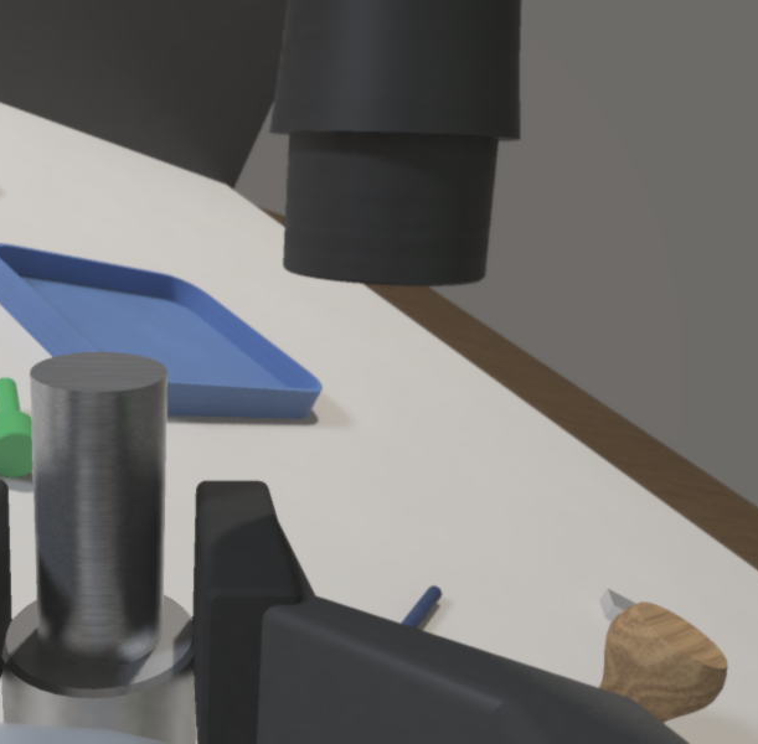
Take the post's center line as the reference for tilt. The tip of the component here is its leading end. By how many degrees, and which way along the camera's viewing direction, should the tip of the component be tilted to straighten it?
4.0° away from the camera
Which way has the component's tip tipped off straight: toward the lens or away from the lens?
Toward the lens, by 4.0°.
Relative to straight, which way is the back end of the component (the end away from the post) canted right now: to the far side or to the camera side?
Far side
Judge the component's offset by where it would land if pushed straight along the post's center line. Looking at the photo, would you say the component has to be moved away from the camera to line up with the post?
Yes
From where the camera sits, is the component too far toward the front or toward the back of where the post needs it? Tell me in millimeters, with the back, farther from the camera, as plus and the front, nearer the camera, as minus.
-0.6 mm
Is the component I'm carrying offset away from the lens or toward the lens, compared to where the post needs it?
It's offset toward the lens.
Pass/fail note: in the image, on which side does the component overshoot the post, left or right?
Right
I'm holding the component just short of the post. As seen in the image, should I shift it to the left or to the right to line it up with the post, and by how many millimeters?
To the left, 26.4 mm
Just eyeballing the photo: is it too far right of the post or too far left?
It's too far right.
